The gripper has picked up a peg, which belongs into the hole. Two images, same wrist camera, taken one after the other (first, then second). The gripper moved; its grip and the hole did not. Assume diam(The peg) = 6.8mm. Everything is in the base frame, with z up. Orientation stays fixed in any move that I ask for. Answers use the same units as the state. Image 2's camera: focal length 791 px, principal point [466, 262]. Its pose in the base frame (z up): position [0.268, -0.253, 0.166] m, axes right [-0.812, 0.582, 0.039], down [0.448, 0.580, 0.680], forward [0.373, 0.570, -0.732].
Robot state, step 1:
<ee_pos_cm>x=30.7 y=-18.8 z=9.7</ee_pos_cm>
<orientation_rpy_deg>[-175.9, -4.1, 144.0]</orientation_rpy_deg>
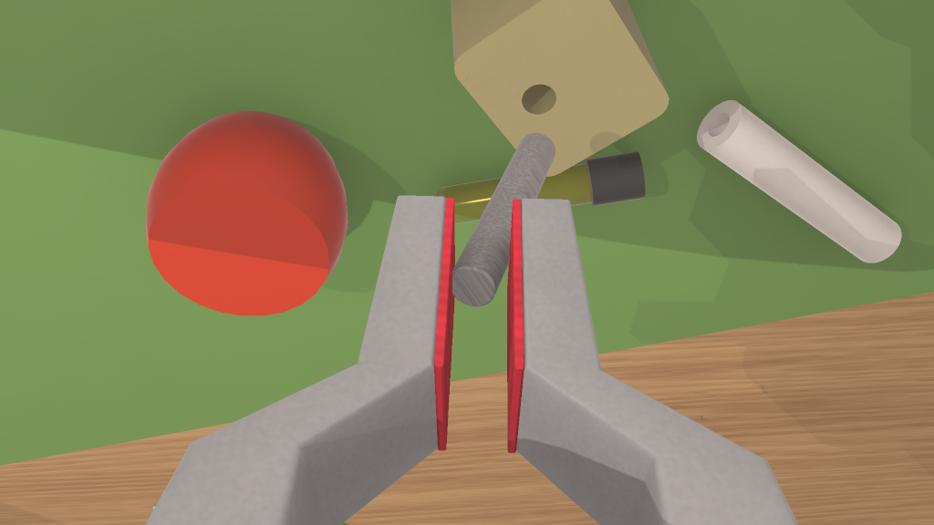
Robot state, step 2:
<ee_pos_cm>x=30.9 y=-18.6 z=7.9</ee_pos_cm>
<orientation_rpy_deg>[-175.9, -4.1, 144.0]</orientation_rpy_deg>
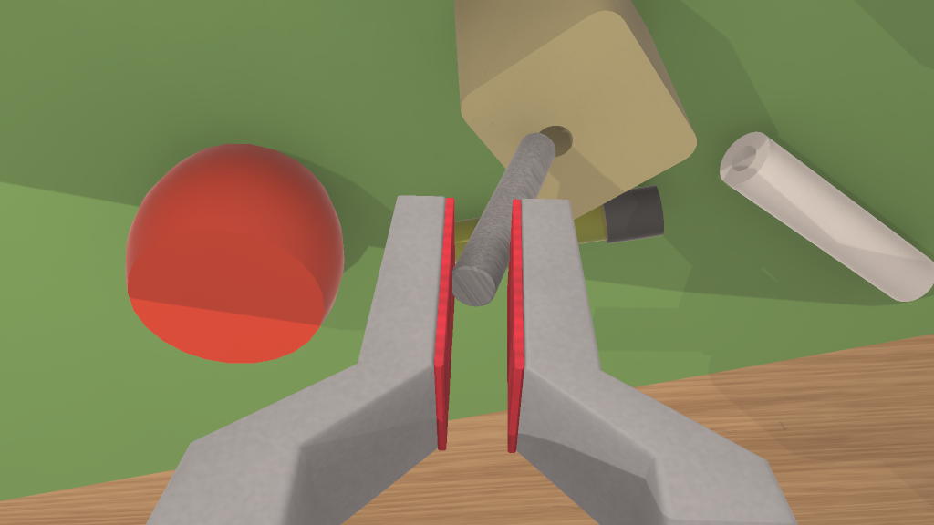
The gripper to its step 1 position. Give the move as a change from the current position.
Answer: x=-0.2 y=-0.2 z=1.8
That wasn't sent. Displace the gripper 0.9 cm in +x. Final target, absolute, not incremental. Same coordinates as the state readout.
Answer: x=31.8 y=-18.6 z=7.9
